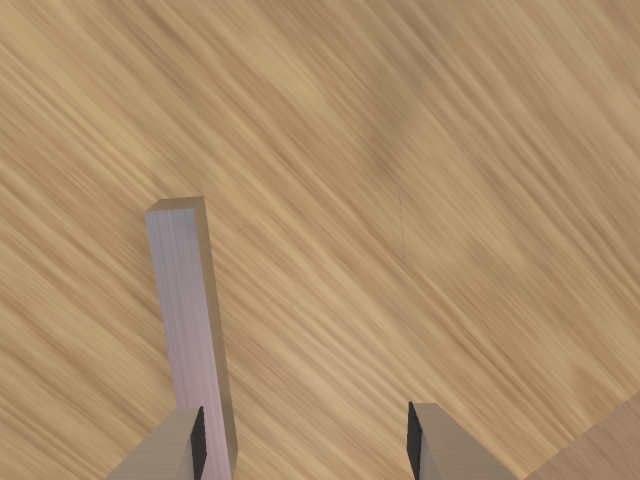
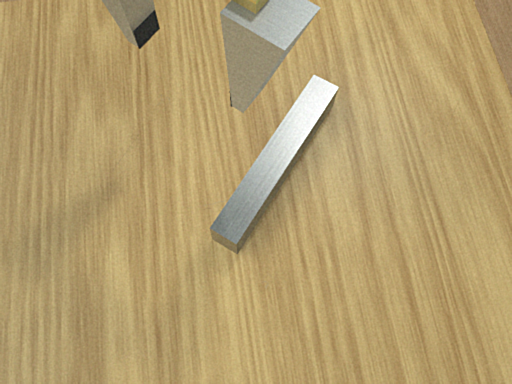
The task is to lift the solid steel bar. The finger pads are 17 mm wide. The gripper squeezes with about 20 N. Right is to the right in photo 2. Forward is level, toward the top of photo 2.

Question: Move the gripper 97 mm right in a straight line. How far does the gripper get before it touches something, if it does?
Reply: All the way
